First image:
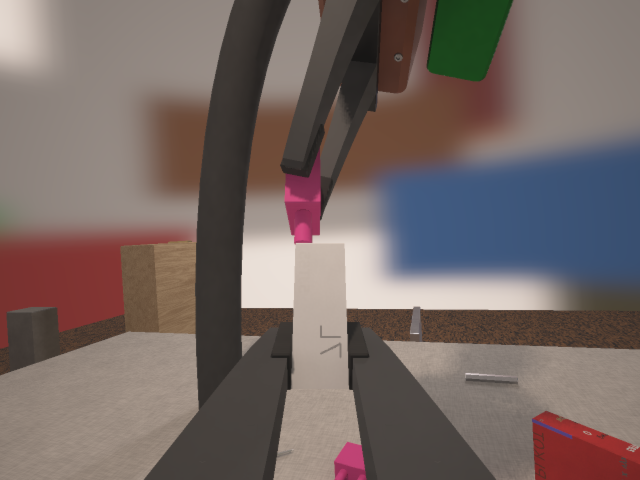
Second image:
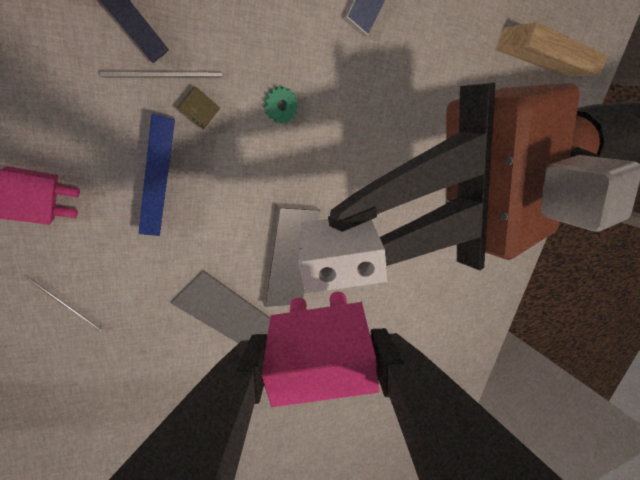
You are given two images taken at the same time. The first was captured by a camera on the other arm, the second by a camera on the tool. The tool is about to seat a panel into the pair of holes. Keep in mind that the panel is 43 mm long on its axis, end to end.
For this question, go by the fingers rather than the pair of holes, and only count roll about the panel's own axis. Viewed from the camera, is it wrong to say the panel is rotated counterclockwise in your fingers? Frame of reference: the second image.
No
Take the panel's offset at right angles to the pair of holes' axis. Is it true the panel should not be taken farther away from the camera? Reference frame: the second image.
Yes
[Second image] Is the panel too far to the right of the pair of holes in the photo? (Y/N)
N
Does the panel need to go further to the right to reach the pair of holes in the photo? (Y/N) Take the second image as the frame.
Y
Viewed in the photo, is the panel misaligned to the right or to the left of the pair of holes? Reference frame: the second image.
Left
